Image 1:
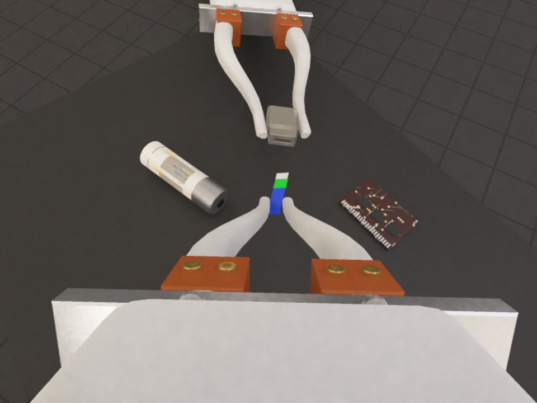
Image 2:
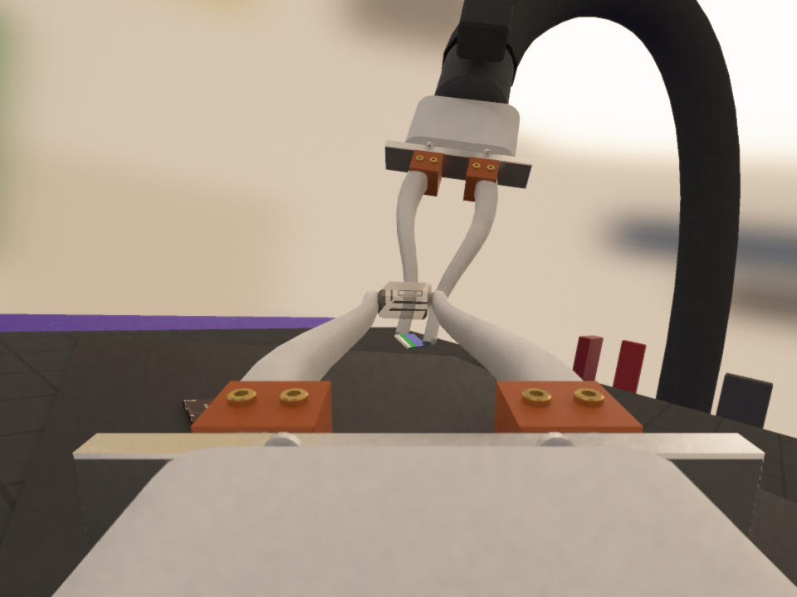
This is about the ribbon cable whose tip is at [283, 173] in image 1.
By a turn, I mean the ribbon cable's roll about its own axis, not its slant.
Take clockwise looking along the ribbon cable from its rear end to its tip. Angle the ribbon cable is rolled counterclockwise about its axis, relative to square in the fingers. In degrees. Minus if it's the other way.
30

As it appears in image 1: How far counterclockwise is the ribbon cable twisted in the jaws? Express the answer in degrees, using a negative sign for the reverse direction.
30
